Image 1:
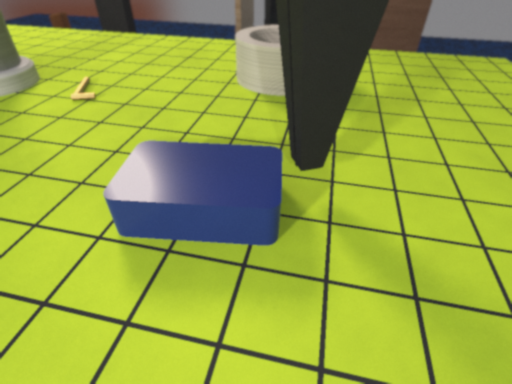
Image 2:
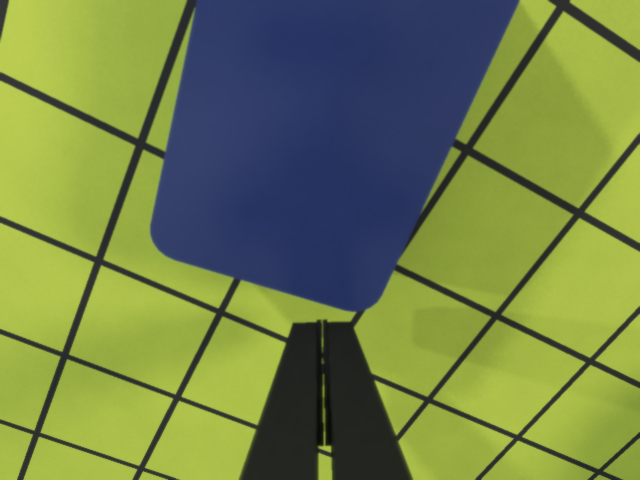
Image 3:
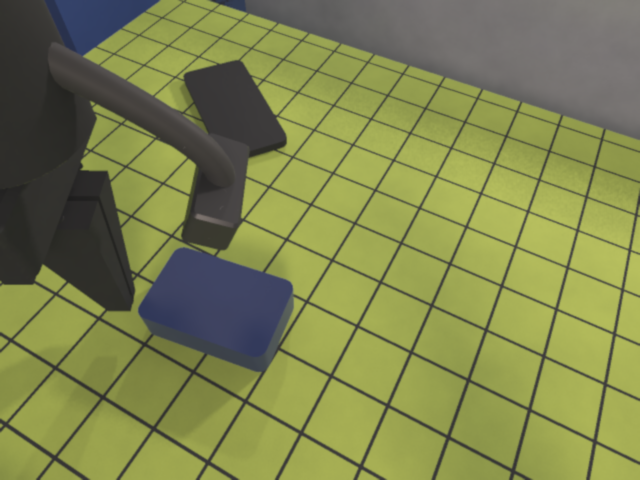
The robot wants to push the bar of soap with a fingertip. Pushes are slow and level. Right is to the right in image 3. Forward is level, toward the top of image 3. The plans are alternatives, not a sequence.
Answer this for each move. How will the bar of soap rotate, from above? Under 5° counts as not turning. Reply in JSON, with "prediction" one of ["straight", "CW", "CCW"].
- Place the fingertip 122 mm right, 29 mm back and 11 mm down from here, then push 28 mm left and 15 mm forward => {"prediction": "straight"}
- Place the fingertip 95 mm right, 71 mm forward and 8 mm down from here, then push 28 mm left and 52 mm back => {"prediction": "CCW"}
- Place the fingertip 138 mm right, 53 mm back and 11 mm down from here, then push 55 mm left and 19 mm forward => {"prediction": "CW"}
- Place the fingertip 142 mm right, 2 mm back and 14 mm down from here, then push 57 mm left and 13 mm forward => {"prediction": "CCW"}
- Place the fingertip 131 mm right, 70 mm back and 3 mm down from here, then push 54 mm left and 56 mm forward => {"prediction": "straight"}
